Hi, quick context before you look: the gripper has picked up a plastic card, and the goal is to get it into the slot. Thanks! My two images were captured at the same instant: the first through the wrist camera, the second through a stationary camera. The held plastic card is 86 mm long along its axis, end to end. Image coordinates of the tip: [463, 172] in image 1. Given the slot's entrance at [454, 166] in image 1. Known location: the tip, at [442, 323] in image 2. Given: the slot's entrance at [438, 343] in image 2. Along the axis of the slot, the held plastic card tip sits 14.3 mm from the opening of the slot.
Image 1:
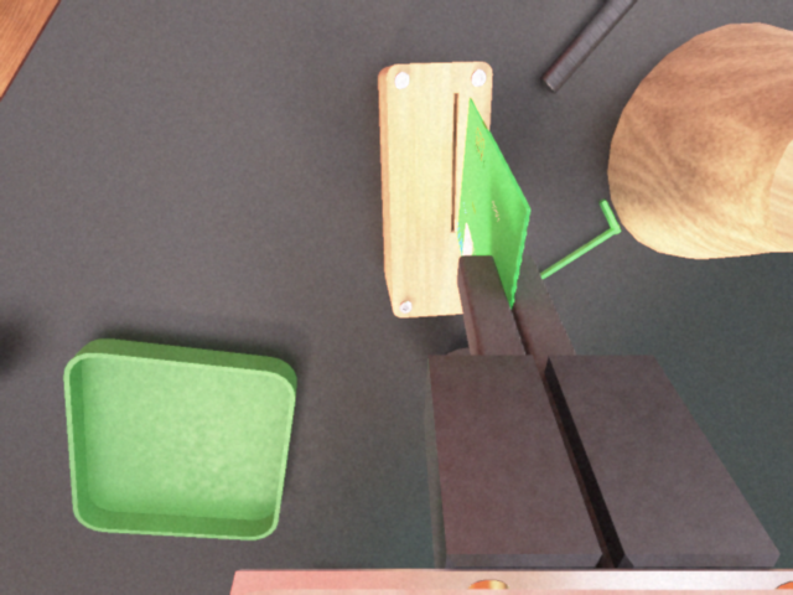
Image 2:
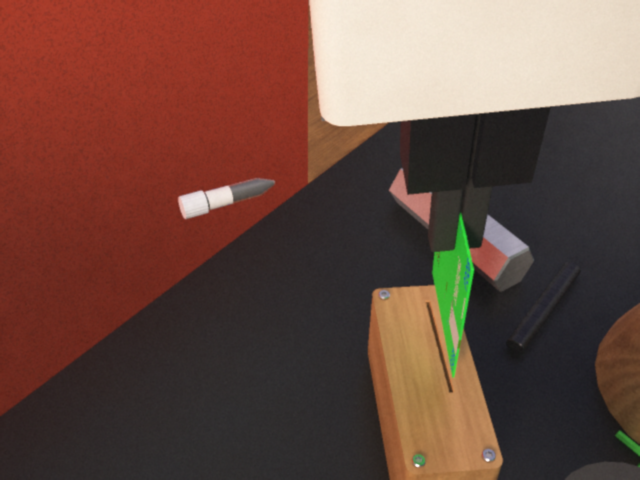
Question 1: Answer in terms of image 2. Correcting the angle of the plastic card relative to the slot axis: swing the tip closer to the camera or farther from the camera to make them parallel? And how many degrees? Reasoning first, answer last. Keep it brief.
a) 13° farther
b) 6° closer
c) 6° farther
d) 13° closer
Tip at [442, 323]
50 mm back along its center line: [451, 262]
If it were straight, that would be at [457, 241]
The difference has a component of 19.1 px closer to the camera
At about 1.65 px/mm, that's 19.1 / 1.65 = 11.6 mm
Its back end leans asin(11.6 / 50) = 13° that way, so its tip points farther from the camera
Final answer: d
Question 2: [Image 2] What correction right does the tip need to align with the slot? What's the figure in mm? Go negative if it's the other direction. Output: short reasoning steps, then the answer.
Tip at [442, 323], slot at [438, 343]
Gap along the axis ≈ 14.3 mm
Pushed straight in, it lands at [439, 343]
Its miss has a component of 0.2 px right
Scale that way ≈ 2.18 px/mm
Offset = 0.2 / 2.18 = 0.1 mm
Final answer: -0.1
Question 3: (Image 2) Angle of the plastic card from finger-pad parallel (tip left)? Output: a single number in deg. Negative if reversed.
0
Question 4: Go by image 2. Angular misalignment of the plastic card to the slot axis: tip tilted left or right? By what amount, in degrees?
Right, 1°
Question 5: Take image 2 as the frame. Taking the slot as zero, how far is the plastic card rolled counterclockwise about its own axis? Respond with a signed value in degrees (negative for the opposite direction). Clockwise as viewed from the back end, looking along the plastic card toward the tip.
-1
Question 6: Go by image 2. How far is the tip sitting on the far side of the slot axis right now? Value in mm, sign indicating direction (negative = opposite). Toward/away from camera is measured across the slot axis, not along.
0.1
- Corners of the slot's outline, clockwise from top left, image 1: [454, 95], [458, 94], [455, 230], [451, 230]
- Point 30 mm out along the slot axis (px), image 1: [473, 180]
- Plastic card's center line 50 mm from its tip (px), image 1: [484, 238]
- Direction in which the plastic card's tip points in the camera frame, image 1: [0.00, -0.58, 0.81]
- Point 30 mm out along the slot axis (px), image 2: [446, 299]
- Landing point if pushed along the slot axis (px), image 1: [455, 165]
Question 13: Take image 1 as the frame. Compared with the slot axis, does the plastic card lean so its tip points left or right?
Right
